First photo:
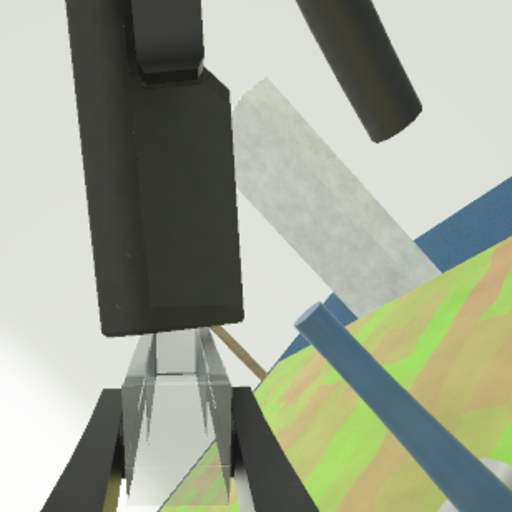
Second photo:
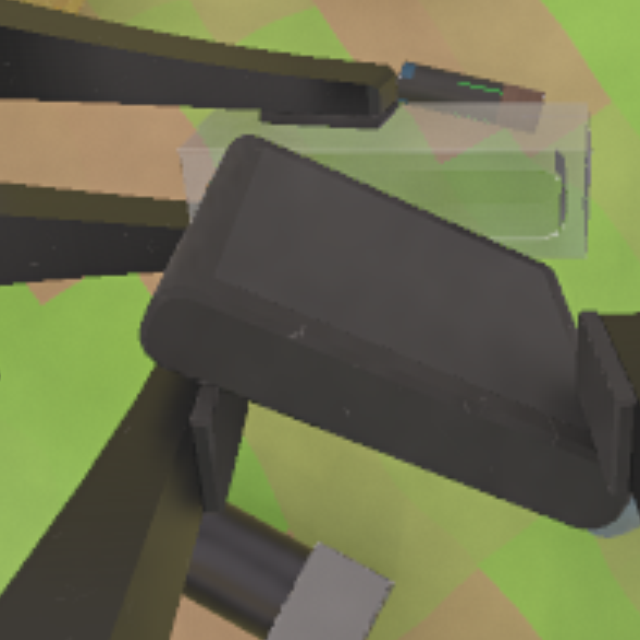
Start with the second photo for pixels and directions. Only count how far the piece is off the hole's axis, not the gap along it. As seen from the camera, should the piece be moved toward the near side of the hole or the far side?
near

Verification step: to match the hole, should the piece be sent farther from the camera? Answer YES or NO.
NO

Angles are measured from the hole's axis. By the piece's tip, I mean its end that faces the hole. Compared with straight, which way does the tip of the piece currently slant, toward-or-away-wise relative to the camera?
Away from the camera

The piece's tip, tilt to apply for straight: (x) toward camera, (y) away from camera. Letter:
x

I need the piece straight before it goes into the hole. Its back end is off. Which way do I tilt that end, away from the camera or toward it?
Away from the camera.

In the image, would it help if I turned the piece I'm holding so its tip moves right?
Yes

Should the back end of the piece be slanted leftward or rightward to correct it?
It should be slanted leftward.

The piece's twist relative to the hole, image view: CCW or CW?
CW

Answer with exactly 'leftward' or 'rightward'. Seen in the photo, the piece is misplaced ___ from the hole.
rightward

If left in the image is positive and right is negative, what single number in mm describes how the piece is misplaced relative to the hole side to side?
-3.0 mm

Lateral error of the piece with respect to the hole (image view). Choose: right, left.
Right

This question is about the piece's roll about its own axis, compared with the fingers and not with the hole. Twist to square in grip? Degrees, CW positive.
-28°

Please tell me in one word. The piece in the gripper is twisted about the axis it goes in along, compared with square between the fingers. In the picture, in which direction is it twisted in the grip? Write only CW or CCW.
CW
